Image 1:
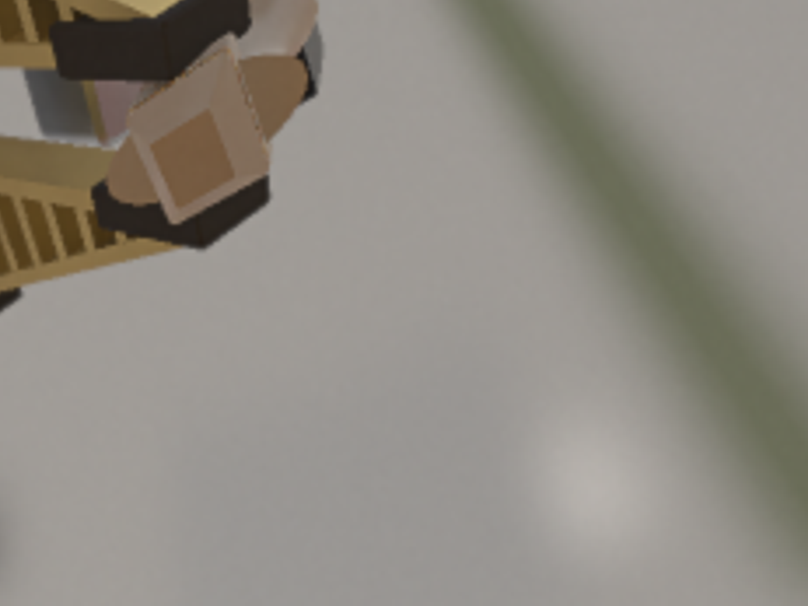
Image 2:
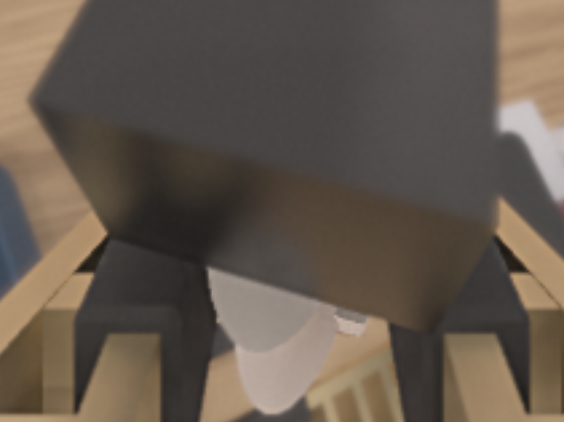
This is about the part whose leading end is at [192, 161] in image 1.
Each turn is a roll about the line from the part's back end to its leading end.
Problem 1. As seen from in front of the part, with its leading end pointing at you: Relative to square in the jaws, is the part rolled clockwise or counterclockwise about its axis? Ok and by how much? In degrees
14° counterclockwise
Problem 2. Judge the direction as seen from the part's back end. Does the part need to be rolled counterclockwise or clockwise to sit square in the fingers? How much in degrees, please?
14° counterclockwise
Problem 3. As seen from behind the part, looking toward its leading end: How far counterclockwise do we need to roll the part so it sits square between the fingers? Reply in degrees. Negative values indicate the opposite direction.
14
